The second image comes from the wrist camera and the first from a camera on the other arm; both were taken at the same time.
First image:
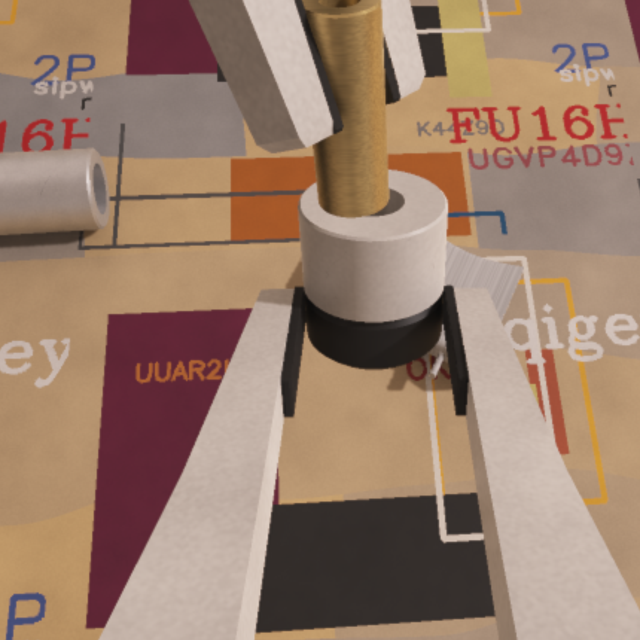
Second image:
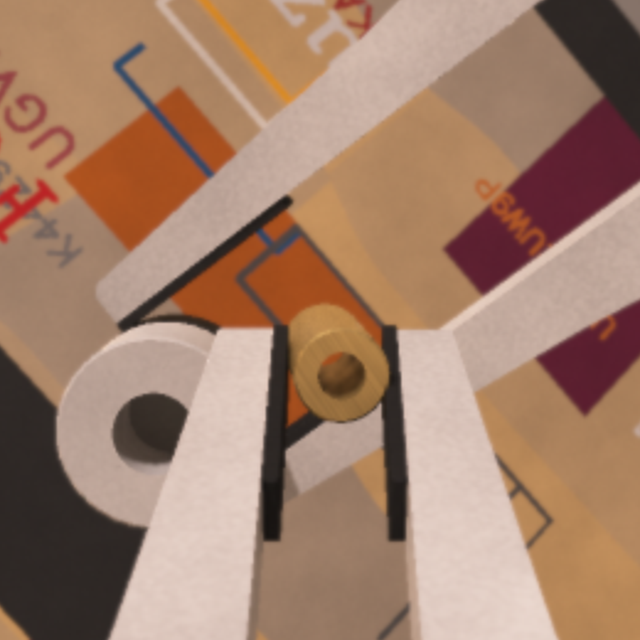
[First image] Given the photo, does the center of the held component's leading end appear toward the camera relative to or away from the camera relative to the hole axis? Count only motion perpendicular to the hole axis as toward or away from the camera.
Toward
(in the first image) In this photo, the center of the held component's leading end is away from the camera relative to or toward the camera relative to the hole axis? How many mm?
Toward, 24 mm
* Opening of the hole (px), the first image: [372, 200]
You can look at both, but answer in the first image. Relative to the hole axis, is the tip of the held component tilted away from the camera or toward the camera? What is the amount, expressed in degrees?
Away, 4°
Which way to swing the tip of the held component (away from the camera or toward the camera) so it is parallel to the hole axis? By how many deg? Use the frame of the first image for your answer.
Toward, 4°
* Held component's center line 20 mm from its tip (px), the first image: [342, 39]
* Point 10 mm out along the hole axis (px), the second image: [142, 451]
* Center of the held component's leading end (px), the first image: [353, 198]
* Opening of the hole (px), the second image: [154, 434]
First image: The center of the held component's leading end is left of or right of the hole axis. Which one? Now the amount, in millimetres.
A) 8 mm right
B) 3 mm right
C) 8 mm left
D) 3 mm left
D
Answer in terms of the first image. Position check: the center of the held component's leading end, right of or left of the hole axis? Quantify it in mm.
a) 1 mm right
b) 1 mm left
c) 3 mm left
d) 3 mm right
c
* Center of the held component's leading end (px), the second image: [324, 344]
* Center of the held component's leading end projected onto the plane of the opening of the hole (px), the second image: [325, 330]
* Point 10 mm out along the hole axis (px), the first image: [372, 140]
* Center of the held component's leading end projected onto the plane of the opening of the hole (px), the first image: [356, 285]
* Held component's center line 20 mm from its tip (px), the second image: [338, 369]
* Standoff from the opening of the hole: 13 mm
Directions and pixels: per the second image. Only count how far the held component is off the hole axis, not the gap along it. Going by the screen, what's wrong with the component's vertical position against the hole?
It's high
